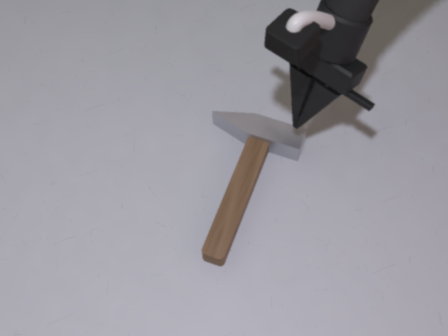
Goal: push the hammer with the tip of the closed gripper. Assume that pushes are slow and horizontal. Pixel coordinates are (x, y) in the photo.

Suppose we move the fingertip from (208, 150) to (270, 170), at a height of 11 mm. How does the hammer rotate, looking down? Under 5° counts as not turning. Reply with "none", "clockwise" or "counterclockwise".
counterclockwise

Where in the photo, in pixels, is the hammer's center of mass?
(263, 139)
